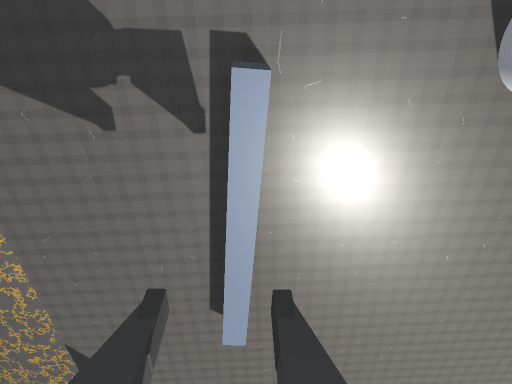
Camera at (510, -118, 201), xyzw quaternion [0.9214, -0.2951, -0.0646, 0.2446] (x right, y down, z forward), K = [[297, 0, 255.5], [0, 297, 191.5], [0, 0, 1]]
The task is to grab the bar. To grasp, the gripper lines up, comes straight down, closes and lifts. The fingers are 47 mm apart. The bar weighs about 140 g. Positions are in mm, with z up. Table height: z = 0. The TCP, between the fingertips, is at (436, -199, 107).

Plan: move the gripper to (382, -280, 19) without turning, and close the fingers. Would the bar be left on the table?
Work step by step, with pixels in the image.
Open fingertips: (210, 296) and (264, 297)
Their height above the table: 19 mm
Way in: clear.
The fingers overlap it by 12 mm from their tips.
Width at the pads: 21 mm
Once gripped, the pads press on it head-on.
Weight: about 140 g
Center of mass: (240, 230), 69 mm horizontally from the middle of where it's gripped
The pads can hold that.
Answer: No
